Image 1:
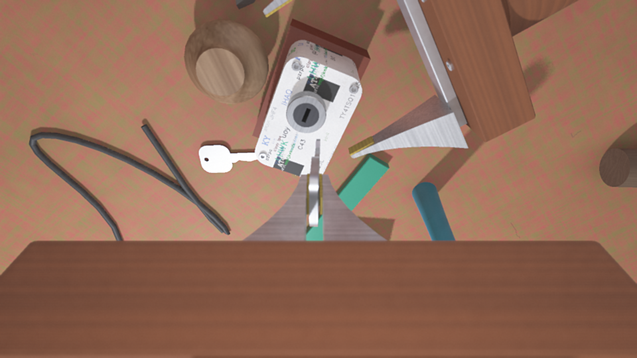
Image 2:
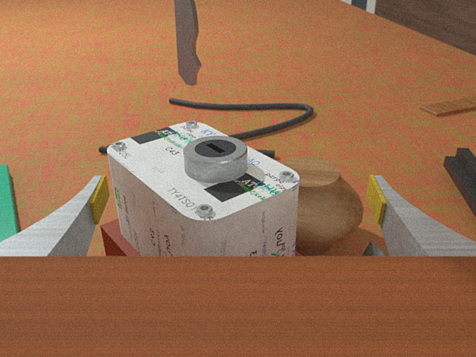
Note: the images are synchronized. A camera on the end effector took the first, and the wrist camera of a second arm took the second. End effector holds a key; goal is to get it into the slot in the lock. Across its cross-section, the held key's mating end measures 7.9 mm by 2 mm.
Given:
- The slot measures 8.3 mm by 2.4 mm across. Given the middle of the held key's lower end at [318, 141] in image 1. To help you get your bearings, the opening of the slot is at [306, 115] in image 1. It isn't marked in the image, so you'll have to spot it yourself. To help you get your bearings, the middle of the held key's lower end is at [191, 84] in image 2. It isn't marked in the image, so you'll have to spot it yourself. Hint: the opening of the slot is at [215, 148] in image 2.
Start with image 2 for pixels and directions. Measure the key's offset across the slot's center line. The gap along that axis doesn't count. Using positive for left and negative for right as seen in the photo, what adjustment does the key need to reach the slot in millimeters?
-6.4 mm
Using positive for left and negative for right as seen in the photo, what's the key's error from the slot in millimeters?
+6.4 mm
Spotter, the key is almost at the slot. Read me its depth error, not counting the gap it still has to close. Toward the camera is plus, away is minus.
+3.6 mm
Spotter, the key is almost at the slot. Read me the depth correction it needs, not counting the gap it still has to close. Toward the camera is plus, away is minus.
-3.6 mm
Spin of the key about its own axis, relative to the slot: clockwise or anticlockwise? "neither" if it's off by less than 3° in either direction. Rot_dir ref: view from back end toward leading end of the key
Anticlockwise
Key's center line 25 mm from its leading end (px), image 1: [316, 167]
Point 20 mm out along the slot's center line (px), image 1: [304, 132]
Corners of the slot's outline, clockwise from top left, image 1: [306, 107], [311, 109], [305, 122], [301, 121]
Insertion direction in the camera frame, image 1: [0.02, -0.54, 0.84]
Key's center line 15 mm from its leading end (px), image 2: [189, 32]
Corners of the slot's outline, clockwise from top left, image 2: [205, 145], [211, 143], [225, 151], [219, 153]
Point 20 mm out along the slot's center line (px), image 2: [212, 90]
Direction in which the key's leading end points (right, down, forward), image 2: [-0.01, 0.88, 0.47]
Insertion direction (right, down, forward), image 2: [0.01, 0.87, 0.49]
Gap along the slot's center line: 23.2 mm
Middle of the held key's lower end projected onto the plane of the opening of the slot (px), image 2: [196, 153]
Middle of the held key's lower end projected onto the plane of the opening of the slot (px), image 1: [318, 121]
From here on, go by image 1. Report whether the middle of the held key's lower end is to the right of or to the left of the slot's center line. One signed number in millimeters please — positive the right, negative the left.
6.8
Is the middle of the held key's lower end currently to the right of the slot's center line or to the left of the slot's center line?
Right
